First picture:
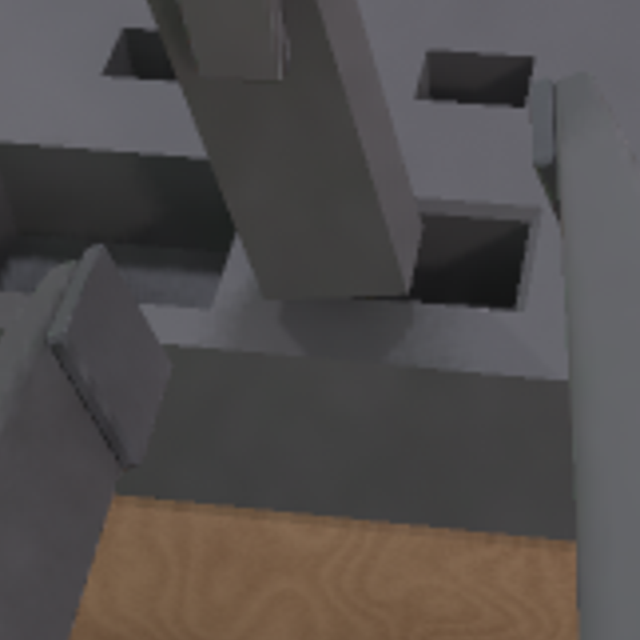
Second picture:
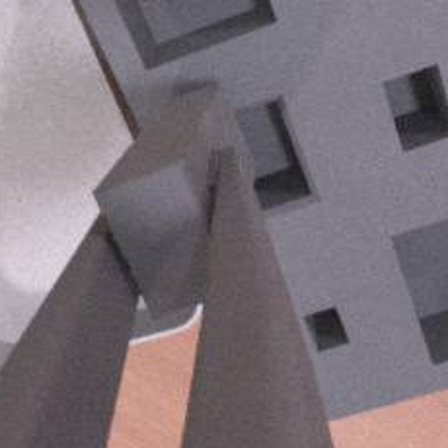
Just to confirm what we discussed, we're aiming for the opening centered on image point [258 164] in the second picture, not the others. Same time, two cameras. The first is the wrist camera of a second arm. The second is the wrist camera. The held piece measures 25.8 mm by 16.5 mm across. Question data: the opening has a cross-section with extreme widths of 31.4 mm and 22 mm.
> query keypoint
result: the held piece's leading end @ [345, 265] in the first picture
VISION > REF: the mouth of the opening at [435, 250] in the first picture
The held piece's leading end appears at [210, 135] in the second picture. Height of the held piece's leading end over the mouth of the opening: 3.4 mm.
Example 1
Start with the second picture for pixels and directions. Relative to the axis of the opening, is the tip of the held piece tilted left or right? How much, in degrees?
right, 3°

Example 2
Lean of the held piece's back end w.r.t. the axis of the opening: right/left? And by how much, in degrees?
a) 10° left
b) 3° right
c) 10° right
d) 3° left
d

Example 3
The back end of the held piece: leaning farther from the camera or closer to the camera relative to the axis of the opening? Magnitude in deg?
closer, 9°

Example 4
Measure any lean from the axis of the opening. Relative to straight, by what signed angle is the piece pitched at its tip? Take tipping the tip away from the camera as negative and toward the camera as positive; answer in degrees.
-9°

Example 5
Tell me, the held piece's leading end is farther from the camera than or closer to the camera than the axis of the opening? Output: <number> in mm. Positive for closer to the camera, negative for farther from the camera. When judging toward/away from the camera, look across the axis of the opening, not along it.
10

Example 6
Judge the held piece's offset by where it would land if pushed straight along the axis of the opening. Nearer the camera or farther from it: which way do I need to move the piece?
Farther from it.

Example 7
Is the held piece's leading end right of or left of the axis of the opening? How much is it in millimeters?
left, 14 mm

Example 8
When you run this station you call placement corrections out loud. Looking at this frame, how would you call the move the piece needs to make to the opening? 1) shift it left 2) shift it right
2

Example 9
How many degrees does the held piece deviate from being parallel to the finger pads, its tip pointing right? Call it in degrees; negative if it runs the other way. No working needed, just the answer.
-1

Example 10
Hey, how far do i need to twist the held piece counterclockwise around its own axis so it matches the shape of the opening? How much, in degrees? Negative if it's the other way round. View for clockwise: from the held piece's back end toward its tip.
-1
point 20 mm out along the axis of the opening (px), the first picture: [430, 168]
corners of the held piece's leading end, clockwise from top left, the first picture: [287, 238], [419, 231], [406, 294], [269, 300]
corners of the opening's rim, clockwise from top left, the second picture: [202, 129], [276, 102], [312, 197], [242, 220]
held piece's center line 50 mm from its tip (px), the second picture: [187, 191]
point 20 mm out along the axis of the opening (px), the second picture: [259, 196]
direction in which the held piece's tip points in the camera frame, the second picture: [0.04, -0.31, 0.95]
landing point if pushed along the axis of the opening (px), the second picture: [211, 130]
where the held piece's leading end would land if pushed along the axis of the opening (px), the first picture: [346, 279]

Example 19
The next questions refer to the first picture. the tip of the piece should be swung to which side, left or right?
left

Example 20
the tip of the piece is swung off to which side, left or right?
right

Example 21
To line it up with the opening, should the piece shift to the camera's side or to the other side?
the other side

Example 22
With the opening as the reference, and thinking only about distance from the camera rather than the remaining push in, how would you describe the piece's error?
Closer to the camera than the target
